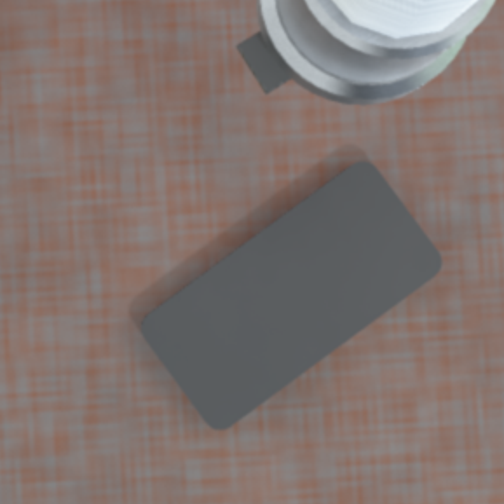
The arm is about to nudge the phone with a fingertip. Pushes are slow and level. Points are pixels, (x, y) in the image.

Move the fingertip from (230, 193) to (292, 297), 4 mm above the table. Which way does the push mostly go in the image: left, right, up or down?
down

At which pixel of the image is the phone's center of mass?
(290, 295)

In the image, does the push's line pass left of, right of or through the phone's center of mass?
Through it

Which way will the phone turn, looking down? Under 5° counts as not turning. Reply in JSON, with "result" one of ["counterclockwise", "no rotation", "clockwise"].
{"result": "no rotation"}
